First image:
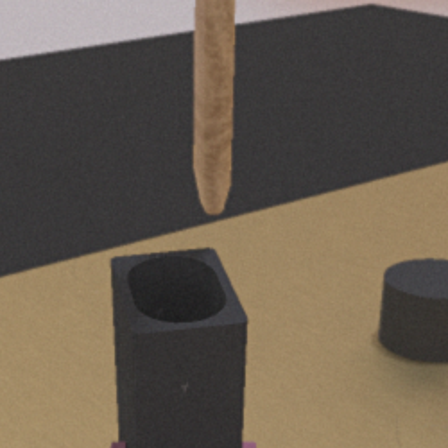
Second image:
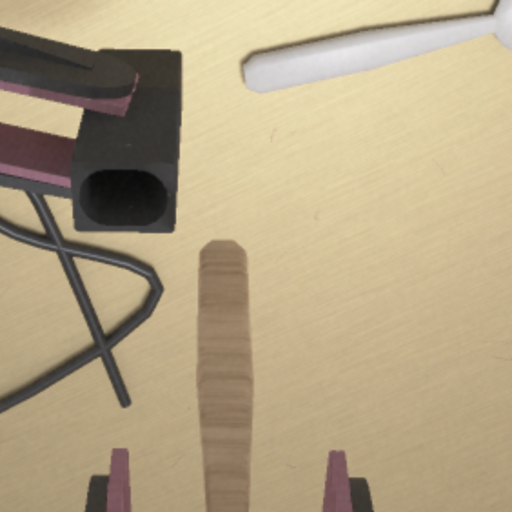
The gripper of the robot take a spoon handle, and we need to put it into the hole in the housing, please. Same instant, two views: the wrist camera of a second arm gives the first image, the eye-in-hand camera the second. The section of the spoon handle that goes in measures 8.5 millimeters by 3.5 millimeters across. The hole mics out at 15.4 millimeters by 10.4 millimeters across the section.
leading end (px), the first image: [211, 205]
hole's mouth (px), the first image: [176, 288]
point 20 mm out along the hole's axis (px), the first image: [175, 116]
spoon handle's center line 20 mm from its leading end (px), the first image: [214, 45]
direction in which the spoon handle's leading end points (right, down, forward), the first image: [0.01, 0.79, 0.62]
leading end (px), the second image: [222, 245]
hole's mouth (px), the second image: [123, 198]
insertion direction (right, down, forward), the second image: [-0.01, -0.62, 0.79]
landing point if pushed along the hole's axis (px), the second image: [222, 241]
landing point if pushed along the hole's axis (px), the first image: [211, 215]
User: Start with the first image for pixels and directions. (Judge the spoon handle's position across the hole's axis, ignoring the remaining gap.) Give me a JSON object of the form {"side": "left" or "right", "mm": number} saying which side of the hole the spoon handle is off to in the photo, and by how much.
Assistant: {"side": "right", "mm": 4}
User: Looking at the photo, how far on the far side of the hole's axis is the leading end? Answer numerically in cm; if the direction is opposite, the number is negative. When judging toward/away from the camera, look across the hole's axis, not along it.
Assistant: 1.9
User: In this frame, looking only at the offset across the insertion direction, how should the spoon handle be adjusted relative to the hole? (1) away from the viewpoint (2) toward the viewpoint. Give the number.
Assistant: 2
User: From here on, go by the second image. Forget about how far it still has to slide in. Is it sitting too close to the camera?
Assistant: No
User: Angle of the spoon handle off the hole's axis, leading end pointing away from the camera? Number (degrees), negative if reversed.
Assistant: 0
